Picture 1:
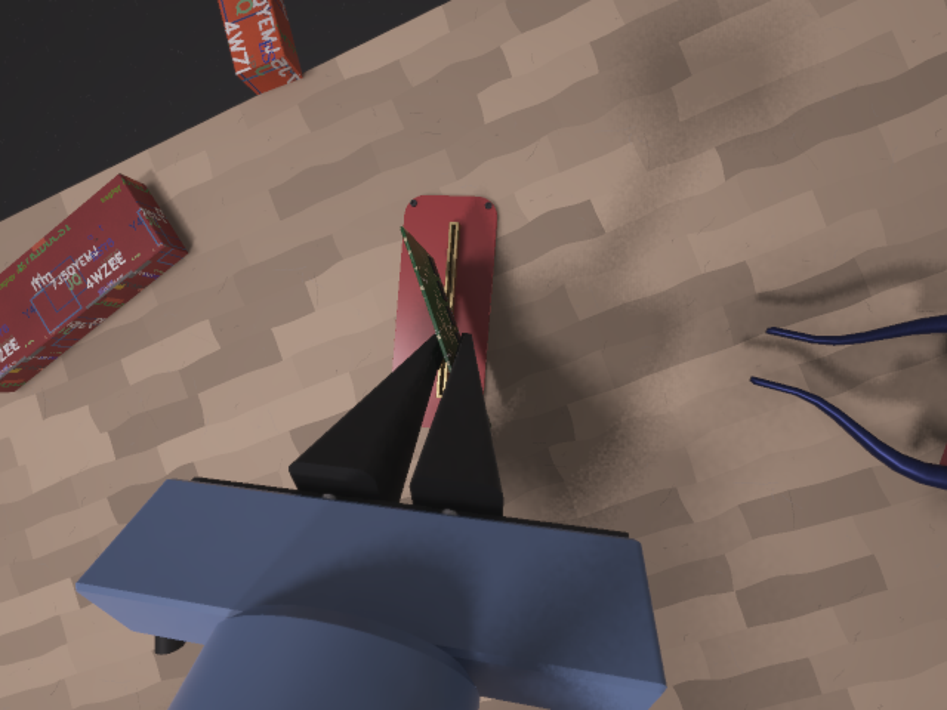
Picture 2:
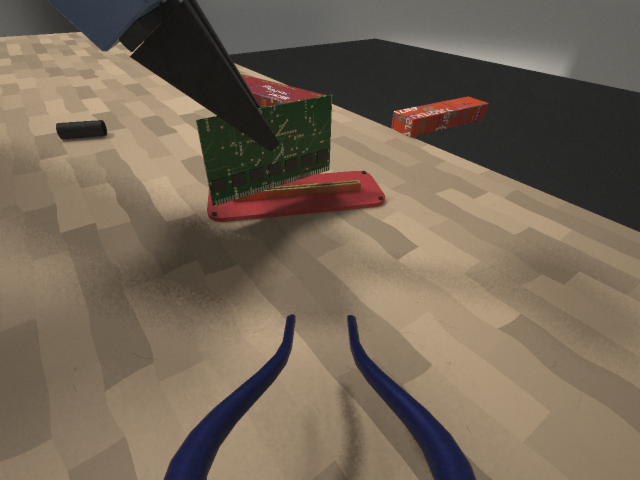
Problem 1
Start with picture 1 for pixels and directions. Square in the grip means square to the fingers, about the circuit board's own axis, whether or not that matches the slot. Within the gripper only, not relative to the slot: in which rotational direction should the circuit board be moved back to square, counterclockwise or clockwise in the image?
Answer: Clockwise

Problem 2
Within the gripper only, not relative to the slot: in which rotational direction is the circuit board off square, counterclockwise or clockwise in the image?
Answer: Counterclockwise

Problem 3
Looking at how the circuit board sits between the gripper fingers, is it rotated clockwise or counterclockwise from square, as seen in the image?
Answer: Counterclockwise

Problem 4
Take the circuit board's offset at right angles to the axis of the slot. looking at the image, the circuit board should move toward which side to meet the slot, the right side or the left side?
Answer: the left side

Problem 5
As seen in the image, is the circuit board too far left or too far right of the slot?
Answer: Too far right

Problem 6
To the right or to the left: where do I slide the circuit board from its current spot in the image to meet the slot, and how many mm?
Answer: To the left, 10 mm

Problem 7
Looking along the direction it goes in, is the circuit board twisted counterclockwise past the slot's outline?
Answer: Yes.

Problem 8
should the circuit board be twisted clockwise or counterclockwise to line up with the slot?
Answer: clockwise

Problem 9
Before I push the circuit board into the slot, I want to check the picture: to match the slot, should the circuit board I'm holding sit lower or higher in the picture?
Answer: higher

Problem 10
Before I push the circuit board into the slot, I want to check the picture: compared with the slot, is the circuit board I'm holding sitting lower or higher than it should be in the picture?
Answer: lower

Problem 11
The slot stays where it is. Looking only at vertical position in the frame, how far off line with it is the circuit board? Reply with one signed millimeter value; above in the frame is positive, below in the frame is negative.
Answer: -19 mm
